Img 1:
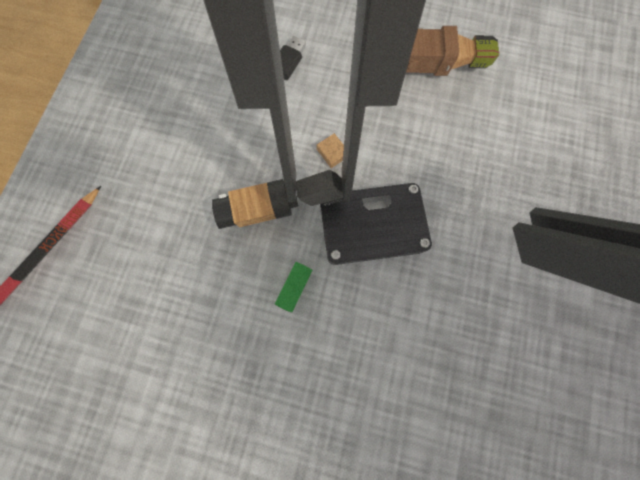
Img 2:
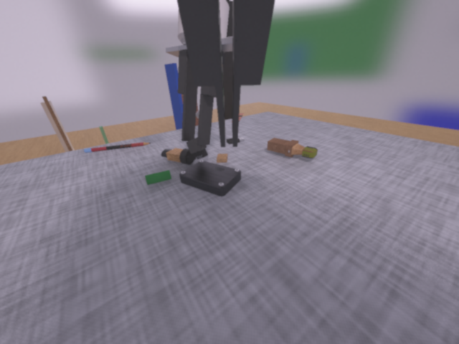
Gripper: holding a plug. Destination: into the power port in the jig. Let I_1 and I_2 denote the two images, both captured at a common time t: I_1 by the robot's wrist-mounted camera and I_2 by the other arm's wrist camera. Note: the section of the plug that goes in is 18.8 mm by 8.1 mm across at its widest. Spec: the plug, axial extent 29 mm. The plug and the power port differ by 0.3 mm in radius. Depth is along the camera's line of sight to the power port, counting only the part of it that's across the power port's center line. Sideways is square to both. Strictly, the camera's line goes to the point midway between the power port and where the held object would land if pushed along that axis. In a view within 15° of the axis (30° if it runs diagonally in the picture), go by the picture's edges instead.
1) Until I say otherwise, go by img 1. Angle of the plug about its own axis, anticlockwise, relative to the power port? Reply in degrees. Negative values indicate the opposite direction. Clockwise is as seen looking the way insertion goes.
0
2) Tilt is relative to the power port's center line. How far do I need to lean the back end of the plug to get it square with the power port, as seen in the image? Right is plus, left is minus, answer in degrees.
22°
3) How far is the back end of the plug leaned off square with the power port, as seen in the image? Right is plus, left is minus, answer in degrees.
-22°
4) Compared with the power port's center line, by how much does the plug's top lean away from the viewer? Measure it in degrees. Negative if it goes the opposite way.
-12
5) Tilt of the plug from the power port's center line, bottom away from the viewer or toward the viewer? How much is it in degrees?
away, 12°
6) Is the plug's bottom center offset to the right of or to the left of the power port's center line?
left
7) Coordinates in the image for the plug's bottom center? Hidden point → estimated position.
[333, 197]
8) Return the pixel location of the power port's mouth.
[377, 202]
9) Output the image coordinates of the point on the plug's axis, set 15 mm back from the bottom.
[323, 191]
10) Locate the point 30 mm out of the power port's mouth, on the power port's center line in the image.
[387, 186]
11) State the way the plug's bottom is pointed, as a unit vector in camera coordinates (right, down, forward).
[0.42, 0.12, 0.90]
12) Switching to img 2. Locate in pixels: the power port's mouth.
[218, 168]
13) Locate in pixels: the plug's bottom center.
[202, 157]
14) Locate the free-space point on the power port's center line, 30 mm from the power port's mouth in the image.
[216, 148]
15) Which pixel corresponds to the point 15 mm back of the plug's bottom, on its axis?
[197, 148]
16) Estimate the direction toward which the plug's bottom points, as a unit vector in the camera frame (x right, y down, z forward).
[0.39, 0.89, 0.24]
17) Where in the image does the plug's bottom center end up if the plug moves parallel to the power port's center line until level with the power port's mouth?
[202, 162]
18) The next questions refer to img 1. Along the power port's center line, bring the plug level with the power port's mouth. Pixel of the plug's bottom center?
[332, 201]
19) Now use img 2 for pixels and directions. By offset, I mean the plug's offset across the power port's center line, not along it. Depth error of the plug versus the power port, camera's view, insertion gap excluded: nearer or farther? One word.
farther
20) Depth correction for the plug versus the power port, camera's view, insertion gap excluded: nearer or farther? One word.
nearer
